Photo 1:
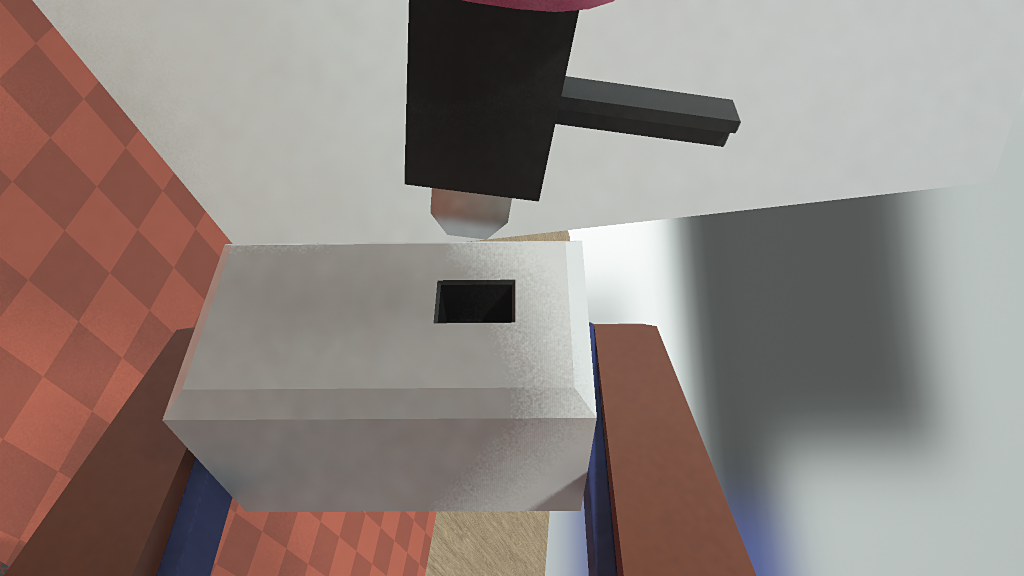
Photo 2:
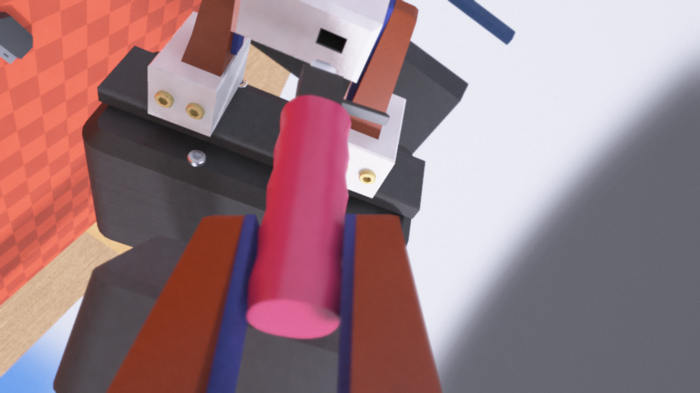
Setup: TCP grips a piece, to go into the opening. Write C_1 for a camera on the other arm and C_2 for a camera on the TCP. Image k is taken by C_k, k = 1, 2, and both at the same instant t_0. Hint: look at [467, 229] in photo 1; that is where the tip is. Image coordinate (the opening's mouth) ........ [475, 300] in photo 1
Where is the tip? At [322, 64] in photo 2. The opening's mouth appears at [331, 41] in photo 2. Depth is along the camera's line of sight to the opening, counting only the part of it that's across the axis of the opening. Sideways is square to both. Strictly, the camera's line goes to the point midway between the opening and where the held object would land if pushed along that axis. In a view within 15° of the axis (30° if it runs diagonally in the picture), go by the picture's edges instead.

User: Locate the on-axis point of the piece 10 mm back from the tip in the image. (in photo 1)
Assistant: [483, 93]

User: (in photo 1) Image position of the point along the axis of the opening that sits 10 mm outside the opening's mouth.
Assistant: [465, 204]

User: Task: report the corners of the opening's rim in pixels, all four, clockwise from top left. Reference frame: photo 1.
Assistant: [440, 282], [512, 282], [512, 319], [437, 320]

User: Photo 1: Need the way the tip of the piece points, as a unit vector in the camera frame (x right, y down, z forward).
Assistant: [-0.13, 0.68, 0.72]

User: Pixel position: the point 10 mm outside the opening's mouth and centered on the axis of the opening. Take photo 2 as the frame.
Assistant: [319, 70]

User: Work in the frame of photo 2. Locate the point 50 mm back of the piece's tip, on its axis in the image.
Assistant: [296, 290]

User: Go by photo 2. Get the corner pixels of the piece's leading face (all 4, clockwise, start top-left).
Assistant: [317, 59], [329, 63], [326, 69], [314, 65]

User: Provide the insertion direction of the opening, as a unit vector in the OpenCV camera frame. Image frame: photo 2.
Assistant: [0.20, -0.77, 0.60]

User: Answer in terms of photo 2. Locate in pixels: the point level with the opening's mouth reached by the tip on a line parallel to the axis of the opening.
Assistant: [331, 41]

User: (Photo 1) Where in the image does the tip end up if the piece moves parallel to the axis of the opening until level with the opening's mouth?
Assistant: [475, 302]

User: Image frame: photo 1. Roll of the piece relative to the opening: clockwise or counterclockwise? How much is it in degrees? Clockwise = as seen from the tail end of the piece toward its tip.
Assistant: Clockwise, 2°

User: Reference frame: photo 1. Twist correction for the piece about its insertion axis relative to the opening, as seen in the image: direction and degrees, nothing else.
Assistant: counterclockwise 2°

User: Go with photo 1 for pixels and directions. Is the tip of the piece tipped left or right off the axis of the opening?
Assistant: Left

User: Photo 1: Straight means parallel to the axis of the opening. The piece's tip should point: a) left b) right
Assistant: b

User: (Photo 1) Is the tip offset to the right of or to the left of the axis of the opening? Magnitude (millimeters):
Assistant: 0.0 mm

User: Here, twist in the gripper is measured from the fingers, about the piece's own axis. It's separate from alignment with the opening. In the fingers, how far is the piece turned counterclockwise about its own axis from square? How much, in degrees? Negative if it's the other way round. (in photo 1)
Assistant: -24

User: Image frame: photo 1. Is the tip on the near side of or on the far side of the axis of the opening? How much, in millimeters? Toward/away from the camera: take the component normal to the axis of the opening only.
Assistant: Near side, 0.2 mm

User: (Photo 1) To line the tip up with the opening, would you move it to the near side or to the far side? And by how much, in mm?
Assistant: Far side, 0.2 mm

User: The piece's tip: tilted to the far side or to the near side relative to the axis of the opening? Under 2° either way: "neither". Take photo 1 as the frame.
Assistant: Near side

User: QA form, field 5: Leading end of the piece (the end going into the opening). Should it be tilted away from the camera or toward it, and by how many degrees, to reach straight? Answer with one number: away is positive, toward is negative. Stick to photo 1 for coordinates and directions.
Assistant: 4°

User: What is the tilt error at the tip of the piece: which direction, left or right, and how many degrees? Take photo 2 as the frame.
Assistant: Left, 9°

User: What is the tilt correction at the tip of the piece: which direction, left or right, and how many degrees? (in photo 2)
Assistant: Right, 9°
